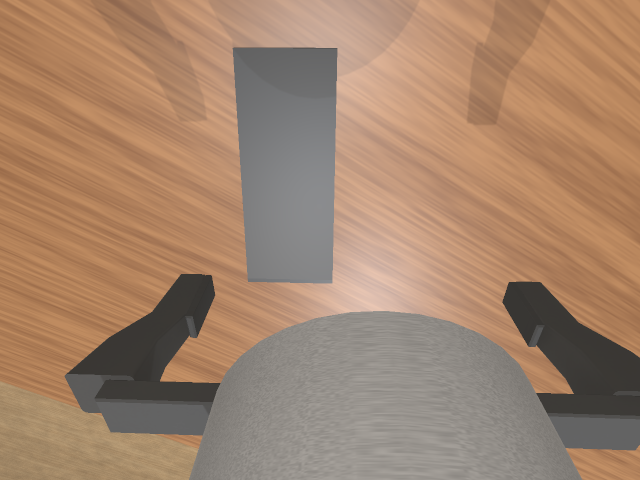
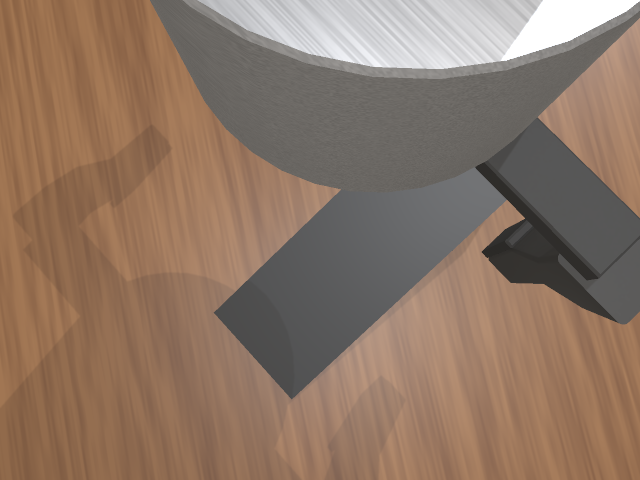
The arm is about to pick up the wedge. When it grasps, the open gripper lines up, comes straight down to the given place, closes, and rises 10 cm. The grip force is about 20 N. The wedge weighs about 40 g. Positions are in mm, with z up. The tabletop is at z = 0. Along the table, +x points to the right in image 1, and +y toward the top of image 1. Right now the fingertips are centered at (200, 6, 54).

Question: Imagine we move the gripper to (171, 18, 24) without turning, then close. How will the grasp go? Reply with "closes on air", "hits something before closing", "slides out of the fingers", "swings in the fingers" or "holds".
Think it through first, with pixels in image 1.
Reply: Open fingertips: (160, 215) and (409, 219)
Their height above the table: 24 mm
Way in: clear.
Between the pads: nothing. They close 8 mm short of it.
Answer: closes on air
